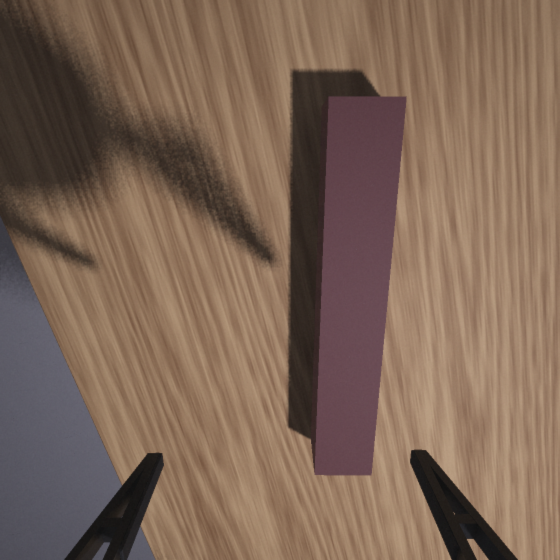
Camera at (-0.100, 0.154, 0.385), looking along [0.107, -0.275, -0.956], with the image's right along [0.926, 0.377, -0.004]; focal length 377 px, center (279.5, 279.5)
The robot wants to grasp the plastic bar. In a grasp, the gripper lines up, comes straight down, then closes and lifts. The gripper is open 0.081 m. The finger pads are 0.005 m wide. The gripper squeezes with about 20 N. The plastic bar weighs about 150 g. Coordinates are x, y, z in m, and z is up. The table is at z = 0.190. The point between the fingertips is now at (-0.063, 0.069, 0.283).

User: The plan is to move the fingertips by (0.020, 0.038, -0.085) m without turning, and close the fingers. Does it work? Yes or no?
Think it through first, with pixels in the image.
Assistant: Open fingertips: (269, 294) and (424, 291)
Their height above the table: 0.008 m
Way in: clear.
The fingers overlap it by 0.020 m from their tips.
Width at the pads: 0.031 m
Once gripped, the pads press on it head-on.
Weight: about 150 g
Center of mass: (348, 304), 0.005 m horizontally from the middle of where it's gripped
The pads can hold that.
Answer: Yes

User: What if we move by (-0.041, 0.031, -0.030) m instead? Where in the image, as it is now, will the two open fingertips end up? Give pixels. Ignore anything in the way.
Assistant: (105, 301) and (323, 297)

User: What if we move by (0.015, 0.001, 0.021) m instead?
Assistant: (192, 531) and (484, 528)

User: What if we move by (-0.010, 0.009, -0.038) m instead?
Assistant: (174, 368) and (369, 365)
